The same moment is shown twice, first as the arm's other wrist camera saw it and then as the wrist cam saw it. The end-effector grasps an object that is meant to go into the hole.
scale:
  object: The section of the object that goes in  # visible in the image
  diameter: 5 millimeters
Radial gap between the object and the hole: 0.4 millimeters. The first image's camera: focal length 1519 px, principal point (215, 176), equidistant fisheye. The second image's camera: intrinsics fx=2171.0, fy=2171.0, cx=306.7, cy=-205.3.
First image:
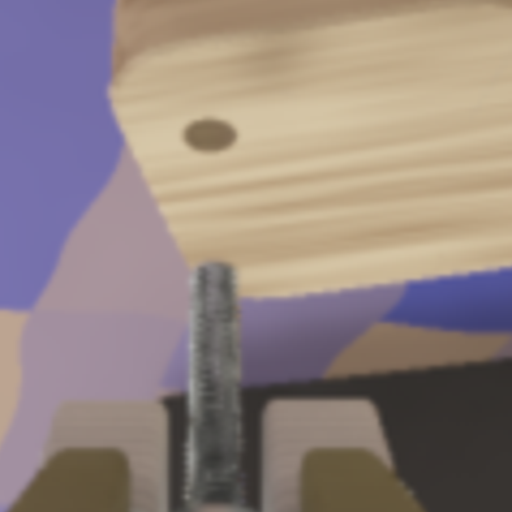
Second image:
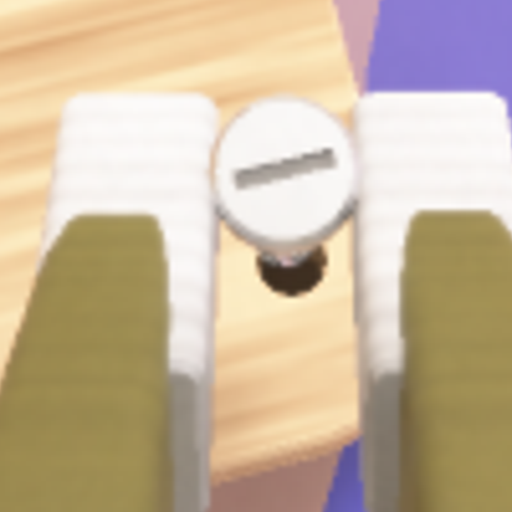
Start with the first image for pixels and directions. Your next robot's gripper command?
Move the object 0.6 mm left. Then guide it straight in.
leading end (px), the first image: (215, 272)
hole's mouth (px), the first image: (209, 135)
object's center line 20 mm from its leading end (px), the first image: (215, 455)
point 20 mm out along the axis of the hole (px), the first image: (209, 298)
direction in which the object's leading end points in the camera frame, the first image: [0.00, -0.81, 0.59]
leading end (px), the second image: (284, 234)
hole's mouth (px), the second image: (291, 260)
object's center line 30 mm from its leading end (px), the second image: (284, 172)
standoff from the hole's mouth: 17.0 mm
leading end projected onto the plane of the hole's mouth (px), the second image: (284, 260)
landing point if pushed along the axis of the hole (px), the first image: (215, 136)
